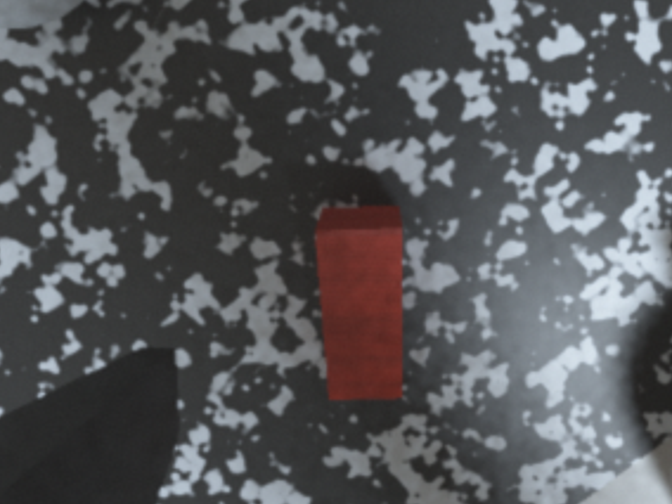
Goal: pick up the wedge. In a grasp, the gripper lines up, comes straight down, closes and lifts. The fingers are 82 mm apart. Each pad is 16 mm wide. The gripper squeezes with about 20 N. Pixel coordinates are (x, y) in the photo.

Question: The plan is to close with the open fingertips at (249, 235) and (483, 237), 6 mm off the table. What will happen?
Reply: It's held firmly, and lifts cleanly.
